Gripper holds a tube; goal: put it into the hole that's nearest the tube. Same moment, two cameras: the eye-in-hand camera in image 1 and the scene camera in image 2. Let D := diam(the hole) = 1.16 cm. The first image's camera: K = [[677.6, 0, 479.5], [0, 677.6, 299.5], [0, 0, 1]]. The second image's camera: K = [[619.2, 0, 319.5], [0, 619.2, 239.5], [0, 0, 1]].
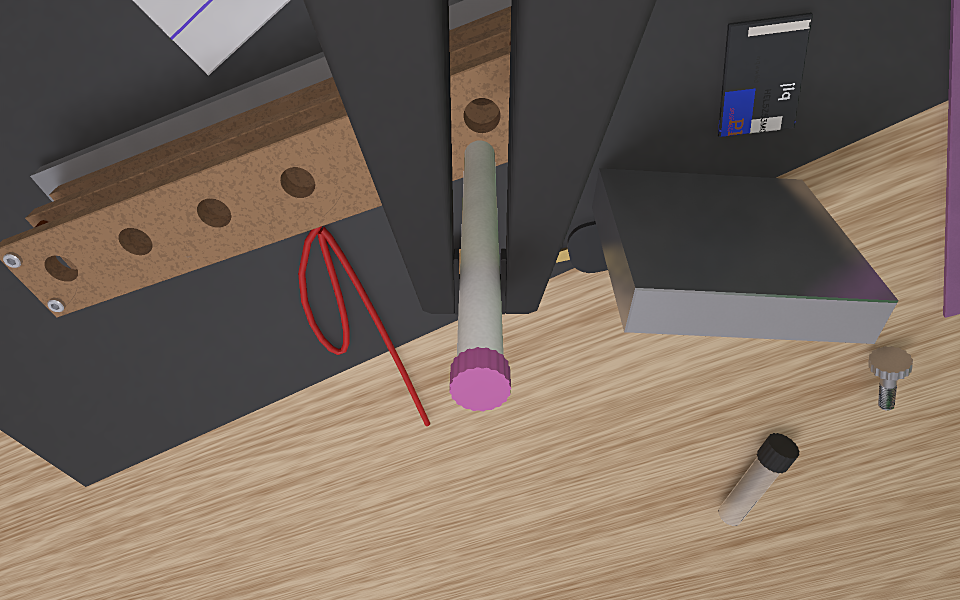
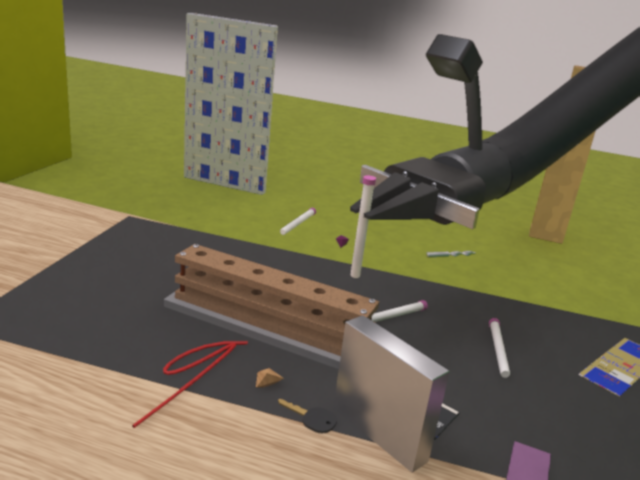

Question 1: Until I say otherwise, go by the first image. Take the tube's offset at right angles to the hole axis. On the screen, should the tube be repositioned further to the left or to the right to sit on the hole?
It should be repositioned further to the right.
